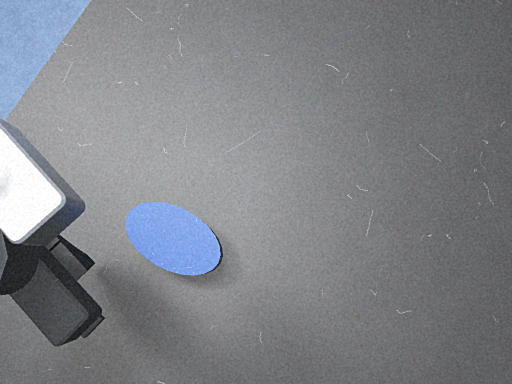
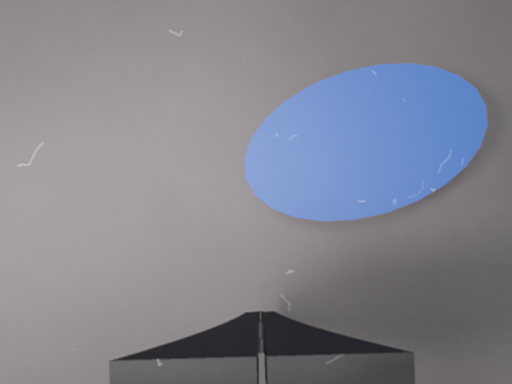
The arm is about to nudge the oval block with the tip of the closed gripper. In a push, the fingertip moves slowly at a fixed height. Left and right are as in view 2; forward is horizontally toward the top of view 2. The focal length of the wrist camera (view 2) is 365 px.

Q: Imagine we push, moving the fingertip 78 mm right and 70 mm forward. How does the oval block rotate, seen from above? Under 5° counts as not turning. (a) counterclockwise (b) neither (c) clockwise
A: a
